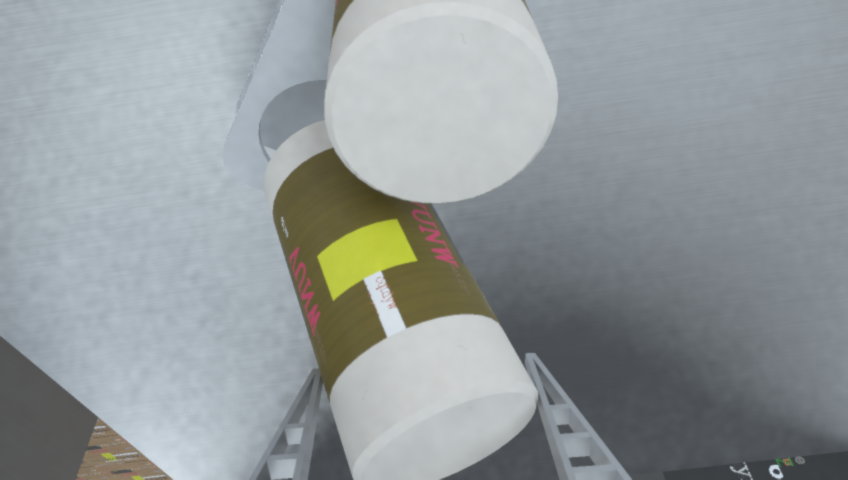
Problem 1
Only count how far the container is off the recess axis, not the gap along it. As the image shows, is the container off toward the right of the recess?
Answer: Yes

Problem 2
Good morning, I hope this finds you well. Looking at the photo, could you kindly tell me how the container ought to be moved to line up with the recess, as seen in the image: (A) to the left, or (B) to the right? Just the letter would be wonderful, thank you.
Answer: A

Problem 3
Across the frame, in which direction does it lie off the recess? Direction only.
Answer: right

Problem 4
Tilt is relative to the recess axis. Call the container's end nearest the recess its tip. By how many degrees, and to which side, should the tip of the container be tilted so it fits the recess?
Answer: 19° to the right
